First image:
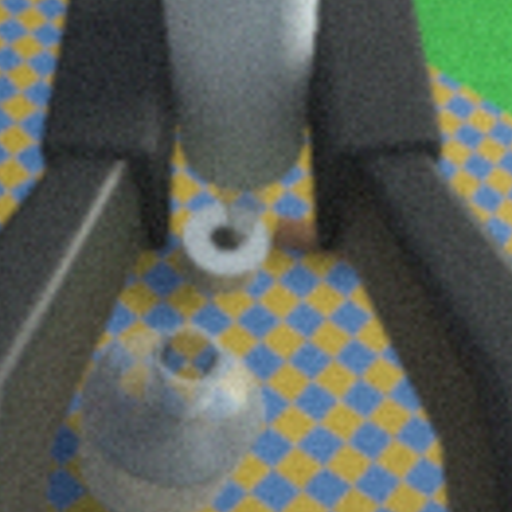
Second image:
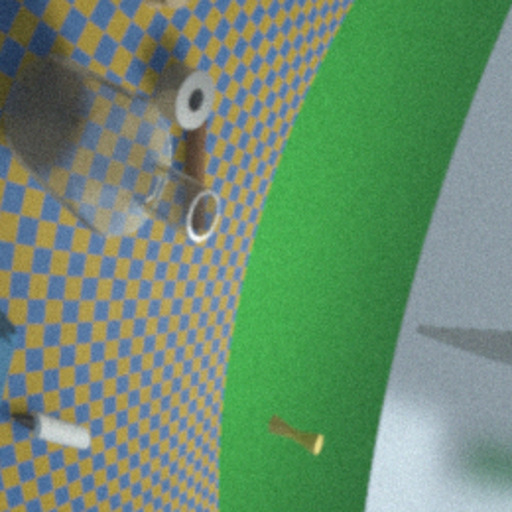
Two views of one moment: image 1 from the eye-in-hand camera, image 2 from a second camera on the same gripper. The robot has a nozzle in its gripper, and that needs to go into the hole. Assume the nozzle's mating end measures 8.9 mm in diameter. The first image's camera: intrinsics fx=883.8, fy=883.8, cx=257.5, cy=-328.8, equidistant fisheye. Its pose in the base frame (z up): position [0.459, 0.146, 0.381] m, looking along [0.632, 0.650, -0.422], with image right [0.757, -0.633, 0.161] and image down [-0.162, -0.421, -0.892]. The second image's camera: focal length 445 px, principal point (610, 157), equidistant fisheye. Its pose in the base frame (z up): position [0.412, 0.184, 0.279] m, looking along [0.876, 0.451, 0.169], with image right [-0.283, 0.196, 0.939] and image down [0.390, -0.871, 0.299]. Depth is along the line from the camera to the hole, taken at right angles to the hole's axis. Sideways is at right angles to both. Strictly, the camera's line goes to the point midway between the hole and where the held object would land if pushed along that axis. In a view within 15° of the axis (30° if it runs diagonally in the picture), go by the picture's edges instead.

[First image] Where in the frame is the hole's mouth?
(189, 355)
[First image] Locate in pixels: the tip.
(242, 241)
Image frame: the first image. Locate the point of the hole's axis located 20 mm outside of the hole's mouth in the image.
(200, 320)
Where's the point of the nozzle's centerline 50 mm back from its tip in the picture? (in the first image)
(240, 12)
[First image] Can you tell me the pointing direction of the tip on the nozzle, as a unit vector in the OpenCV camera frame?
[-0.01, 0.90, 0.43]
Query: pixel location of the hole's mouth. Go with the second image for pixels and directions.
(204, 215)
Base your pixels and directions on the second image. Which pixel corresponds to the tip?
(418, 328)
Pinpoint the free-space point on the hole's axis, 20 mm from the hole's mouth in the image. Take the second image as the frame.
(261, 244)
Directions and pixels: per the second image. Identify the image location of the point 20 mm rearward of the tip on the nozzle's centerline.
(509, 347)
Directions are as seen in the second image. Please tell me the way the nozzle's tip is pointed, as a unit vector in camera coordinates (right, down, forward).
[-0.98, -0.17, -0.10]
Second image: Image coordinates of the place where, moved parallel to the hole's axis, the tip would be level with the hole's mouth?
(193, 229)
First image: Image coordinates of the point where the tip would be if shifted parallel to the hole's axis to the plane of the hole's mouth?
(193, 377)
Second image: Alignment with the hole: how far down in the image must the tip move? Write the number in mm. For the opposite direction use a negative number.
-4.4
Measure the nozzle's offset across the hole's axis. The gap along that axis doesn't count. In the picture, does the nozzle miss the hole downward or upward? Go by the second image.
It misses downward in the picture.
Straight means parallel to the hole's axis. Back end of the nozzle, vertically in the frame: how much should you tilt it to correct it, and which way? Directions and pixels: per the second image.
5°, down
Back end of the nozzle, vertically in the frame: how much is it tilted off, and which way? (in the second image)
5°, up
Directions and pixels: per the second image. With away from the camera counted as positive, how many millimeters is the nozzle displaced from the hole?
-2.4 mm
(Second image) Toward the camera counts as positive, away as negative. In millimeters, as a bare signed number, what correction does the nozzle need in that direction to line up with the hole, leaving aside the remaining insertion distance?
-2.4
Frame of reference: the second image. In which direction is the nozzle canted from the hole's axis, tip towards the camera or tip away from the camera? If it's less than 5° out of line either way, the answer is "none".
Away
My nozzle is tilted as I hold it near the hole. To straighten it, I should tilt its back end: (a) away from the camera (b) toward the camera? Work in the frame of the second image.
a
